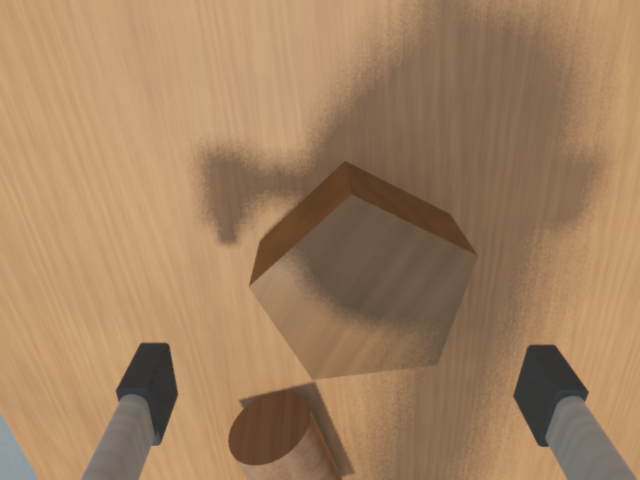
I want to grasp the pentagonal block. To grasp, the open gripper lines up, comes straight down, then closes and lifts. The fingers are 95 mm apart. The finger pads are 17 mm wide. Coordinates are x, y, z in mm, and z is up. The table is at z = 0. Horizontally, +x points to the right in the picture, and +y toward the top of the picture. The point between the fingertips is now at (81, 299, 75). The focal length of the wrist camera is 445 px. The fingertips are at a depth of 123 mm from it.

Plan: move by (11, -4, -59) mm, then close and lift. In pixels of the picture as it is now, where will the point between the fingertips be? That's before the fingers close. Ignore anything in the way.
(365, 271)

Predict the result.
It's held firmly, and lifts cleanly.
